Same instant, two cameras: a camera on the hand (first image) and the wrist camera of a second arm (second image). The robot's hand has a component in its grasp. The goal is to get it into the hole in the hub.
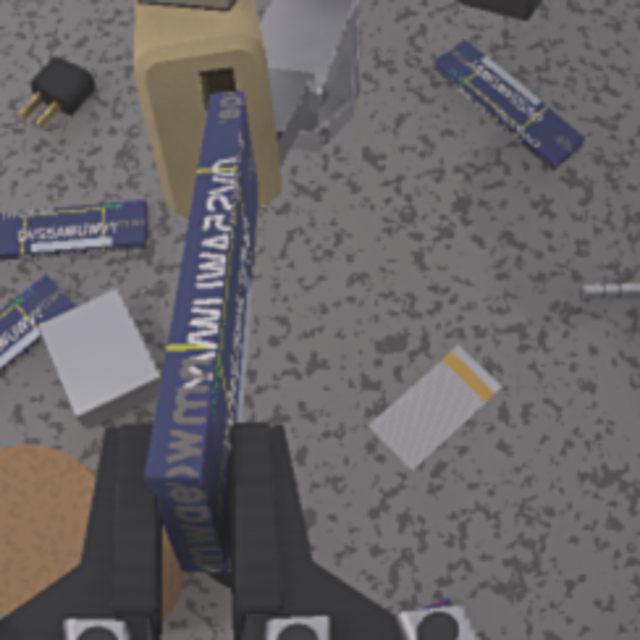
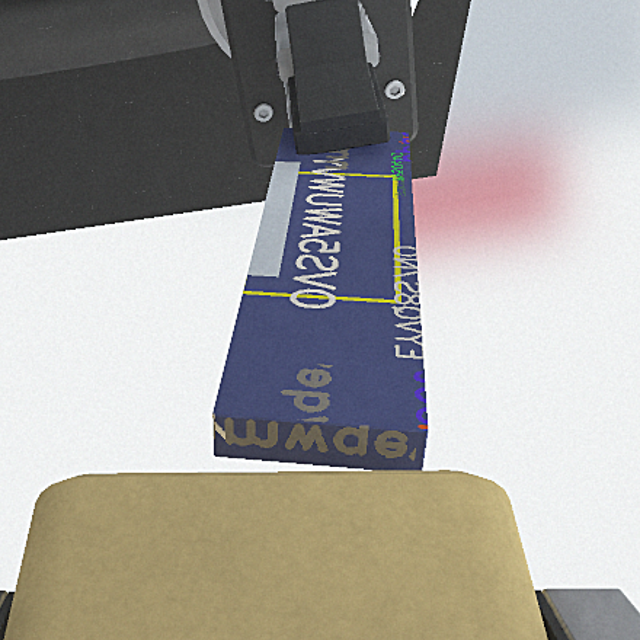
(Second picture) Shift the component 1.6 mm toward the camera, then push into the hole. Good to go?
Not yet. That move goes the wrong way. Swing the component's tail end 6 deg left and 8 deg toward the camera, pivoting on its tip. Move the component 1.6 mm away from the camera. Then push it straight in.
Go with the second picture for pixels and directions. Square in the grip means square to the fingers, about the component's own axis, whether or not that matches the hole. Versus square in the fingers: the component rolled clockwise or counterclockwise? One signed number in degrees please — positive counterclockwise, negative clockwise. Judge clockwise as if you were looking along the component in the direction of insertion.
+9
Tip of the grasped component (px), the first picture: x=235, y=143
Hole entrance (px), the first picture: x=224, y=116
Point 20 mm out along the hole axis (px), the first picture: x=232, y=181
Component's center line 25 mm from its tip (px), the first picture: x=226, y=222
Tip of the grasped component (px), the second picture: x=317, y=445
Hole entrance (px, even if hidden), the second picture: x=322, y=520
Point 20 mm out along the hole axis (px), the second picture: x=312, y=383
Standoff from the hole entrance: 8.9 mm
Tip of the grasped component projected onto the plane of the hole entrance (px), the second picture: x=322, y=511
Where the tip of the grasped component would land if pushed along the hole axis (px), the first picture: x=231, y=115
